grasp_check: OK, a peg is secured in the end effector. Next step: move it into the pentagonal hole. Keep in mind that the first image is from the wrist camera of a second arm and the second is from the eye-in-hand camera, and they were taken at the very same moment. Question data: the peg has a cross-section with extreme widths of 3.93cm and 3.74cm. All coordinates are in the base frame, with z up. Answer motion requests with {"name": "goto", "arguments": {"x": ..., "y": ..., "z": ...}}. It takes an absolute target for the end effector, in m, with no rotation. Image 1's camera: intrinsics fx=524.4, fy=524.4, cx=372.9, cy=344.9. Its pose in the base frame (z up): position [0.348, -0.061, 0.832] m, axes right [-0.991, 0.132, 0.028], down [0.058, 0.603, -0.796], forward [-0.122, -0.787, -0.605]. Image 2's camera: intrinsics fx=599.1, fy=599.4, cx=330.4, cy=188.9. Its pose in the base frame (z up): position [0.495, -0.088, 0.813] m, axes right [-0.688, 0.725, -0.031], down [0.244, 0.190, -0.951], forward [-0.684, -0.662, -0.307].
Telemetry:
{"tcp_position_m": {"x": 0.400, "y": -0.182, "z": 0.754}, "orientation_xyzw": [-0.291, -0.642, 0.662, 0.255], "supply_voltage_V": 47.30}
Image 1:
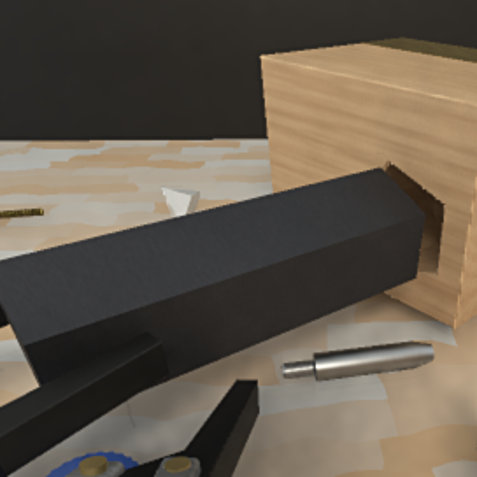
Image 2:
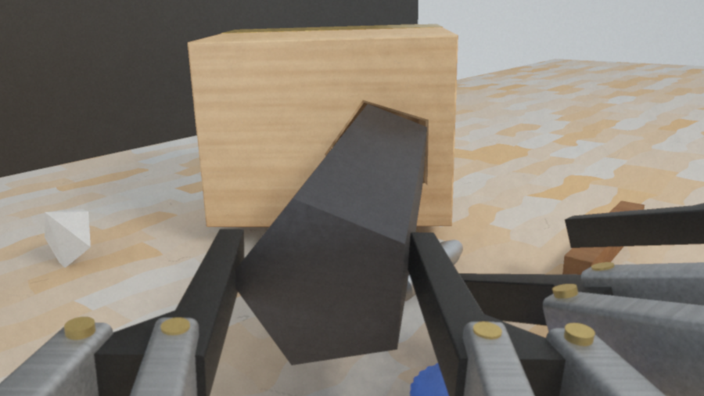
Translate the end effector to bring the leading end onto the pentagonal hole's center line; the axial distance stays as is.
{"name": "goto", "arguments": {"x": 0.400, "y": -0.182, "z": 0.753}}
